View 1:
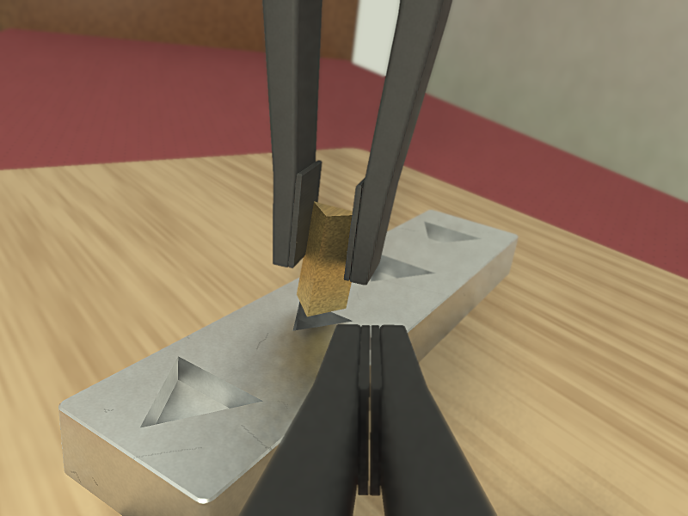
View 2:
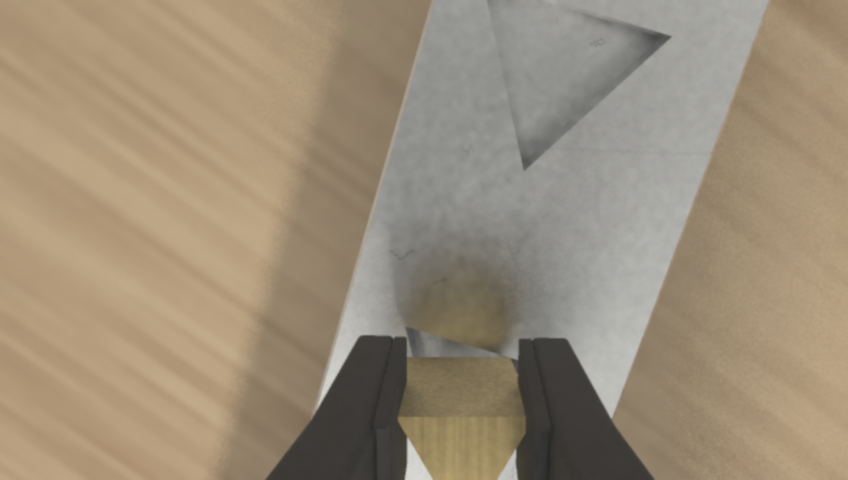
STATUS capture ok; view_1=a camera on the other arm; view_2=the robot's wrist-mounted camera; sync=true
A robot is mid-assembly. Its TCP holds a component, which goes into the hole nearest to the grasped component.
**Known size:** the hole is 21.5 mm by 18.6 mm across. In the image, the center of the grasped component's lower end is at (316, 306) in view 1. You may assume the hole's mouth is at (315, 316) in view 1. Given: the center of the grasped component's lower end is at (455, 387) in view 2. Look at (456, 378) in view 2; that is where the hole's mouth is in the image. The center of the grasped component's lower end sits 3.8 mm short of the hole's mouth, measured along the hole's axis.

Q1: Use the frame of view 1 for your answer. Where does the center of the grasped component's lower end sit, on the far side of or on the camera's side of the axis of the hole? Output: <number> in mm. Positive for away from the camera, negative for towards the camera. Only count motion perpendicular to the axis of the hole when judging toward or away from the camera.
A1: 0.0
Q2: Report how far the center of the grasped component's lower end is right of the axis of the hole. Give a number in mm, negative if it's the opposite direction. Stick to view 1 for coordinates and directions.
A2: 0.0
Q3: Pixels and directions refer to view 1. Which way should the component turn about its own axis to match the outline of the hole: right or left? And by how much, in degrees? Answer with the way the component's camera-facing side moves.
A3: Left, 17°
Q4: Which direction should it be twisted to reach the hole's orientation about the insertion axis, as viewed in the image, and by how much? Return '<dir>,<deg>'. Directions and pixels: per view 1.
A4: clockwise,17
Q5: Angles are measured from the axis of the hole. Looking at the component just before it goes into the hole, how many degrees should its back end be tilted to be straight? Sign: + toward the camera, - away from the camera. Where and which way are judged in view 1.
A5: +6°
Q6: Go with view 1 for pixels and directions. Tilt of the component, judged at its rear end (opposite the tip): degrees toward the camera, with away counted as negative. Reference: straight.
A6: -6°
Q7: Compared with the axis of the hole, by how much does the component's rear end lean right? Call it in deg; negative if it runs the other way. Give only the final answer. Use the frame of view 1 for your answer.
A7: 4
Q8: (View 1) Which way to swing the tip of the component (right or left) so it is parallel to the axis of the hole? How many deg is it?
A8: Right, 4°
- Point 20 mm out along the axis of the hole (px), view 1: (321, 260)
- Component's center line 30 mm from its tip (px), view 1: (334, 217)
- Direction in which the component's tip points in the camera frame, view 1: [-0.19, 0.94, 0.29]
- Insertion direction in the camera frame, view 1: [-0.12, 0.91, 0.40]
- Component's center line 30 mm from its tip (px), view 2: (464, 450)
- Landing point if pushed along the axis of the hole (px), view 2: (456, 378)
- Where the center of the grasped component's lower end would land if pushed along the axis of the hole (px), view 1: (315, 316)
